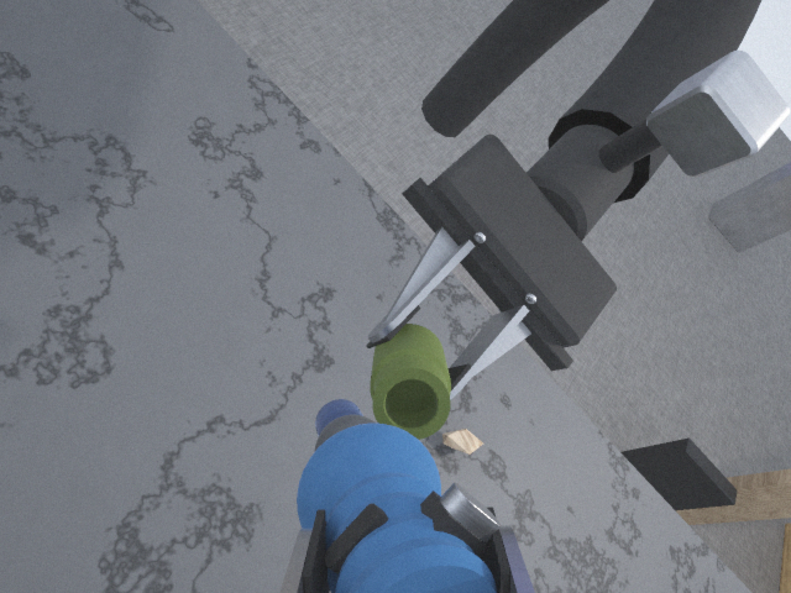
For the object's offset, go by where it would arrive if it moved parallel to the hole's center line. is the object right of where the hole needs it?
no

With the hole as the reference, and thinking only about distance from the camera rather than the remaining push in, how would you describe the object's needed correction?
Closer to the camera

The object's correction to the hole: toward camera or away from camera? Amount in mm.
Toward camera, 5.4 mm.

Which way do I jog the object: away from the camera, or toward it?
toward

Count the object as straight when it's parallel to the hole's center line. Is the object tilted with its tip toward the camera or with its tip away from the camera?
It's tilted 2° with its tip away from the camera.

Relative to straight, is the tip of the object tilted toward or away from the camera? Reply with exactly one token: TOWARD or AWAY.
AWAY

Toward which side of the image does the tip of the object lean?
Left

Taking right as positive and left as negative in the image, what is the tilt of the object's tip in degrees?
-16°

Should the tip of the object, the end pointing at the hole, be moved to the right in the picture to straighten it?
Yes
